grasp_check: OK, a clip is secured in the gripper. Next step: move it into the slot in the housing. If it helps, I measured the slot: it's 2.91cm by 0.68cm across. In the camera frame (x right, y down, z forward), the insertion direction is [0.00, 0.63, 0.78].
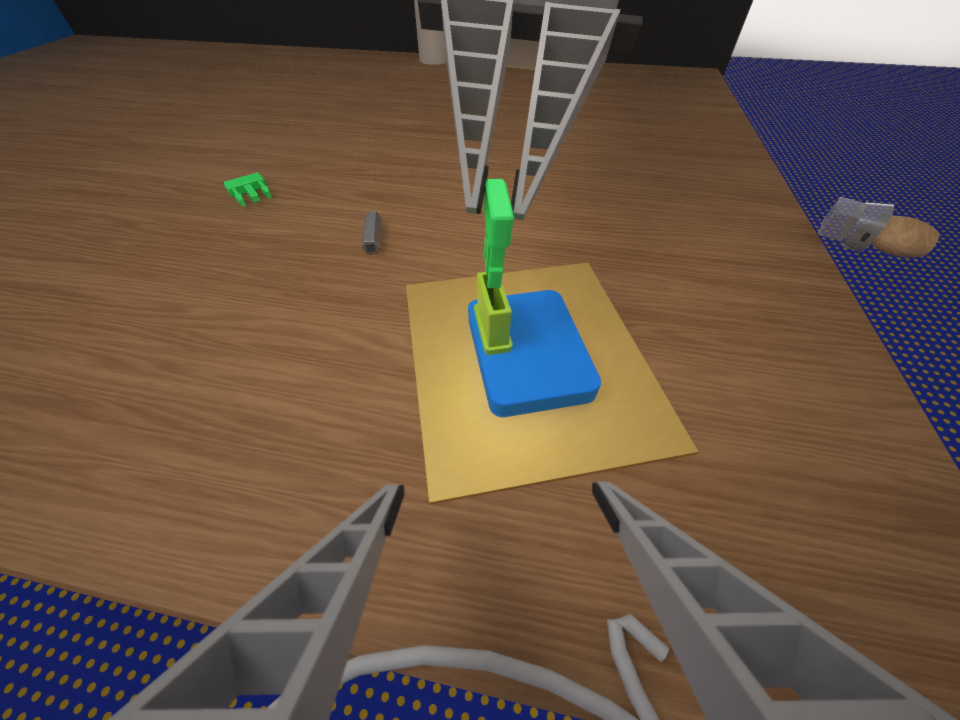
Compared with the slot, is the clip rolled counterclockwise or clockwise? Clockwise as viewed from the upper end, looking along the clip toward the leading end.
Clockwise

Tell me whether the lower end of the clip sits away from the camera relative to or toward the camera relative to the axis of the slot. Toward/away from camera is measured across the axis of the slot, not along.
Toward

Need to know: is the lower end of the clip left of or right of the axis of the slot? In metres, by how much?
0.0012 m left

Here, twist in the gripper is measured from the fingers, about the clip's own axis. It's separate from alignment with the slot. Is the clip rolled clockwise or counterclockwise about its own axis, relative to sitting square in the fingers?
Counterclockwise

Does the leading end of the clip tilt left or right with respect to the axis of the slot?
Left

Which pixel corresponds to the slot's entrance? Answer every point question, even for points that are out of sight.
[493, 291]

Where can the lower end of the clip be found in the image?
[491, 271]

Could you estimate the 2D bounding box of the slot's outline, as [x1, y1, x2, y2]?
[482, 273, 505, 310]

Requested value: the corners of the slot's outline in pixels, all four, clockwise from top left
[482, 274], [494, 273], [505, 309], [492, 310]

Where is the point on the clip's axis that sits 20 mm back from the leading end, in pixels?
[495, 236]

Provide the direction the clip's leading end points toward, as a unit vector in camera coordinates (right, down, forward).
[-0.05, 0.63, 0.77]

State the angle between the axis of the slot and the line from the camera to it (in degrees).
49

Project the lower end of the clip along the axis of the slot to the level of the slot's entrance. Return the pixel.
[491, 294]

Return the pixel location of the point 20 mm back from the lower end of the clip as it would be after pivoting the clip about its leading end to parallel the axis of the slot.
[492, 236]
